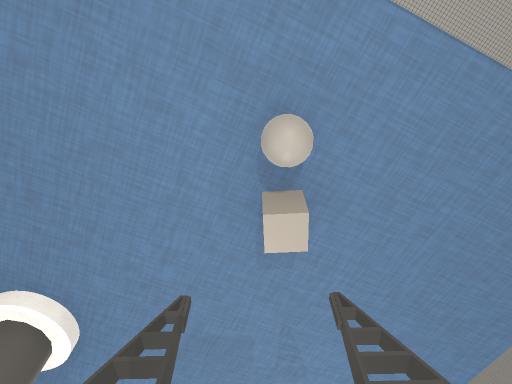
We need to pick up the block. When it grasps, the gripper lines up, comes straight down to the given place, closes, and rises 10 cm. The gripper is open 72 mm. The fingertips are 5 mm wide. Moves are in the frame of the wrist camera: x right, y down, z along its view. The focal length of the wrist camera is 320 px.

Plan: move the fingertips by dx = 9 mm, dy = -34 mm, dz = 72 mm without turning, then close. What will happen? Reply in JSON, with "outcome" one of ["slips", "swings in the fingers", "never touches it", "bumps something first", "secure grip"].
{"outcome": "secure grip"}

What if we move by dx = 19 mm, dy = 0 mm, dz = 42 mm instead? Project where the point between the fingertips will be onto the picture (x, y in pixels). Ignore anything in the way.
[287, 275]

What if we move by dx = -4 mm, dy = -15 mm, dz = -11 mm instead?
[252, 274]

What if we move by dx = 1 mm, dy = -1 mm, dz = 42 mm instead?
[260, 274]

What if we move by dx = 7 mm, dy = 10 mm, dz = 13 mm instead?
[272, 307]
